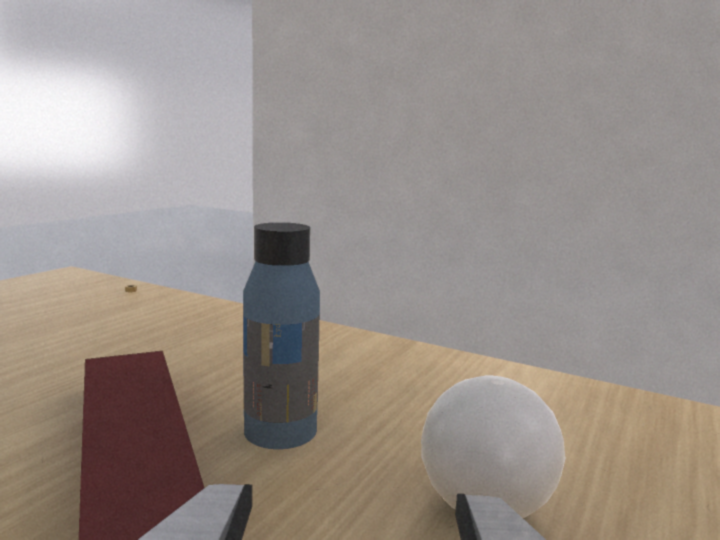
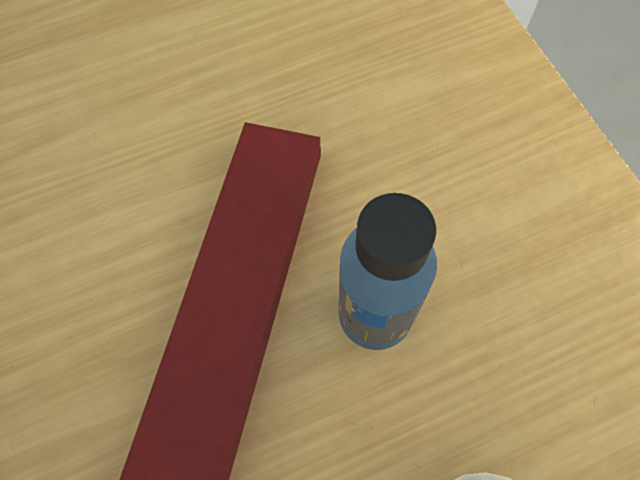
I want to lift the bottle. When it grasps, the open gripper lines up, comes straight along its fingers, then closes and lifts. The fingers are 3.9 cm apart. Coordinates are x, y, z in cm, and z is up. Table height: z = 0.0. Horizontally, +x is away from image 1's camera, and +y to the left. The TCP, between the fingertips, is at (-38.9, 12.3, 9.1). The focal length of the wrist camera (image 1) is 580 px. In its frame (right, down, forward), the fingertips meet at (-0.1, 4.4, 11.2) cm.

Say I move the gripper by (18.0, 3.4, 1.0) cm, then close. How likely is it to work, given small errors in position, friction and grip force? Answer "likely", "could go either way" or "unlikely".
unlikely

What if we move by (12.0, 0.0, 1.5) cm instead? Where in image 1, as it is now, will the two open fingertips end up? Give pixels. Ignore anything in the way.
(308, 272) and (408, 276)

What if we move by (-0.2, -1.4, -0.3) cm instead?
(324, 519) and (529, 528)

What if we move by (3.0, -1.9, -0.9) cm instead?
(352, 457) and (511, 464)

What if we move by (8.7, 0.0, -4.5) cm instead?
(297, 456) and (406, 461)

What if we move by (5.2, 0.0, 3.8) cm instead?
(287, 247) and (435, 253)

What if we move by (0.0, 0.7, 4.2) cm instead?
(214, 280) and (437, 289)

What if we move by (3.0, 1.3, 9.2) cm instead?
(212, 7) and (402, 14)

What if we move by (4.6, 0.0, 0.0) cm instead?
(283, 390) and (428, 396)
